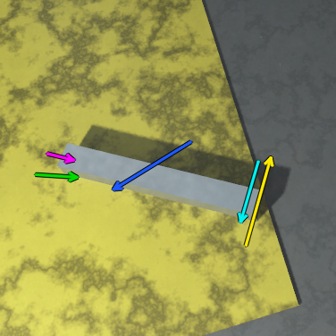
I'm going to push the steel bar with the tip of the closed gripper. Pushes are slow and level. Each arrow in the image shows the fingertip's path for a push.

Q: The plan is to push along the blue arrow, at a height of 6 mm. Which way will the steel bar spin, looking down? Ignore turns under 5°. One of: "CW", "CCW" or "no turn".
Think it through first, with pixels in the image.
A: The push goes from [190, 142] to [113, 189].
In the image, it goes mostly left.
The center of mass is at [161, 182].
The push's line passes above the center of mass.
Pushing left, above the center of mass, turns it counterclockwise.
Answer: CCW
